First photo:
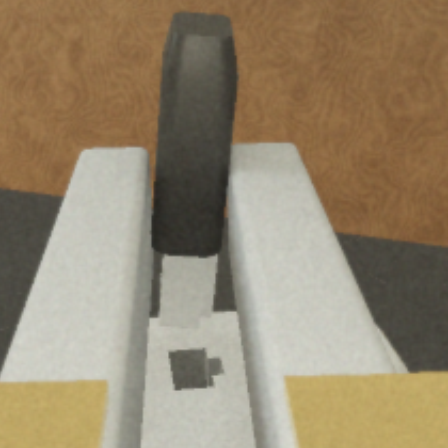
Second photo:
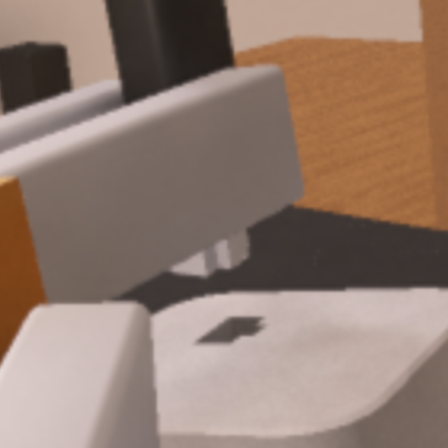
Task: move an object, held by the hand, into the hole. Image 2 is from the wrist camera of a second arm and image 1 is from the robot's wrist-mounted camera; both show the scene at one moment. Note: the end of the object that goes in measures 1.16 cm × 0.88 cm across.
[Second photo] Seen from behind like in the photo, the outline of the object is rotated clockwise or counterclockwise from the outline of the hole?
clockwise

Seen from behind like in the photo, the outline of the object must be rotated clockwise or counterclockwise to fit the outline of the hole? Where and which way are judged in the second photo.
counterclockwise

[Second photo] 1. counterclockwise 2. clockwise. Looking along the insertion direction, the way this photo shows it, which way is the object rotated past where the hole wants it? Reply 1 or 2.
2

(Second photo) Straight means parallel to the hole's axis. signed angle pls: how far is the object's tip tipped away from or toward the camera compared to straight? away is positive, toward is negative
+8°

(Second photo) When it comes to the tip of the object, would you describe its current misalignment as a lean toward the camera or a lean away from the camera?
Away

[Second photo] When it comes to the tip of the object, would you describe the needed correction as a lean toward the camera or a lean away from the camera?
Toward

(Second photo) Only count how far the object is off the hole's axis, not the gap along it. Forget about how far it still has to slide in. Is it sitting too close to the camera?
No
